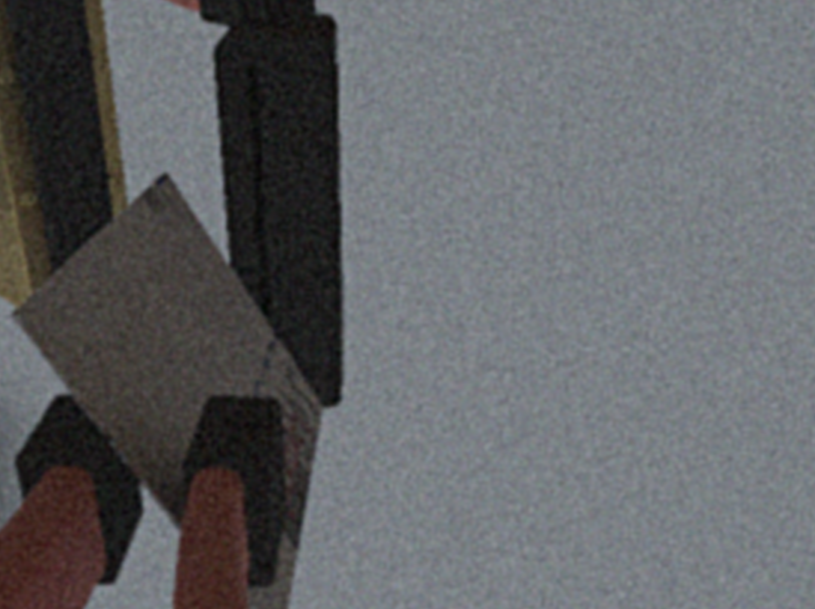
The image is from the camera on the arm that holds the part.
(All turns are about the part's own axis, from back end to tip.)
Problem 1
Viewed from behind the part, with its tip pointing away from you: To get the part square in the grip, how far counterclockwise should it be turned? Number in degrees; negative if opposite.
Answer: -31.4
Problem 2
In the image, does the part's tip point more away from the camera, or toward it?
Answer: away
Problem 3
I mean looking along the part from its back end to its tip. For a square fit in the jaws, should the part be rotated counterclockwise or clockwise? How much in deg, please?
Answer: 31.4 degrees clockwise
